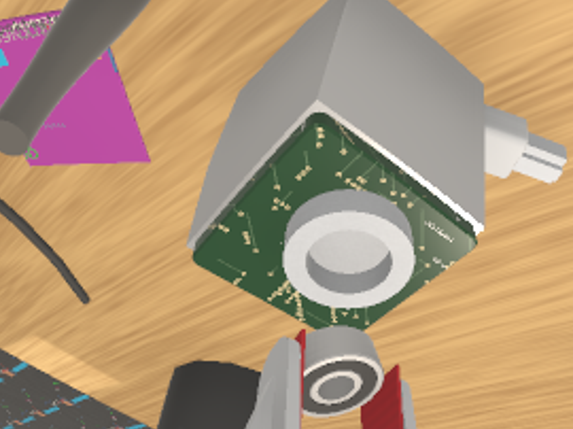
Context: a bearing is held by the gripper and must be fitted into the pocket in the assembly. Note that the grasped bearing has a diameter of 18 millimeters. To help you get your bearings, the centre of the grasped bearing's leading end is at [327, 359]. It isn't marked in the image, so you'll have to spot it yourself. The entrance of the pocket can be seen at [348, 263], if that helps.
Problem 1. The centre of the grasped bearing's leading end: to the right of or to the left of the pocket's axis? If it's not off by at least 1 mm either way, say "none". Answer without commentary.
Left
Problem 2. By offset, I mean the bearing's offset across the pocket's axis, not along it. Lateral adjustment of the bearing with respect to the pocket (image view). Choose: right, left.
Right
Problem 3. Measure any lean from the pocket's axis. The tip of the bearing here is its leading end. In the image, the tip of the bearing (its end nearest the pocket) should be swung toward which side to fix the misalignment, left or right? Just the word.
right
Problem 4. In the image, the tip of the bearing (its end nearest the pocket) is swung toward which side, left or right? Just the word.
left
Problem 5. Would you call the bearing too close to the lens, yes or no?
Yes
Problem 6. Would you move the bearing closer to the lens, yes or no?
No
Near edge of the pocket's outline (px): [349, 229]
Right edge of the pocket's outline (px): [392, 263]
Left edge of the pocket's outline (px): [305, 263]
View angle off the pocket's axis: 42 degrees
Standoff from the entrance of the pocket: 28 mm
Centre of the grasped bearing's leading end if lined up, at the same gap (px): [349, 364]
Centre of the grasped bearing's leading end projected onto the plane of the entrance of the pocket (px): [329, 258]
